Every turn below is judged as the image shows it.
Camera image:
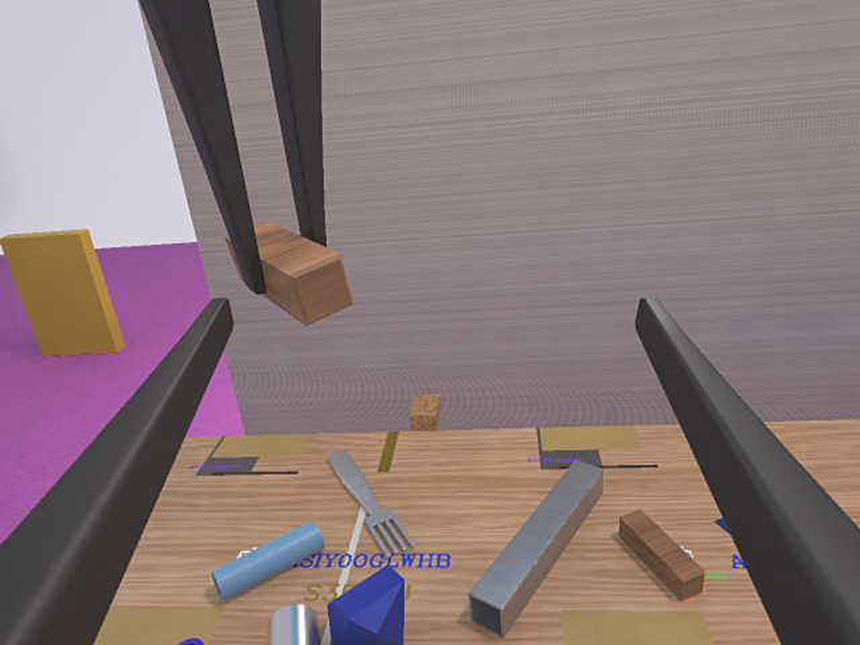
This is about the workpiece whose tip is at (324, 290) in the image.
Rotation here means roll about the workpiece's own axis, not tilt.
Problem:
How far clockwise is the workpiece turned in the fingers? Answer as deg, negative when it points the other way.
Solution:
-8
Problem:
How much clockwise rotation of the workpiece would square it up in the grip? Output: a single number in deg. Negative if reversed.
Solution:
8
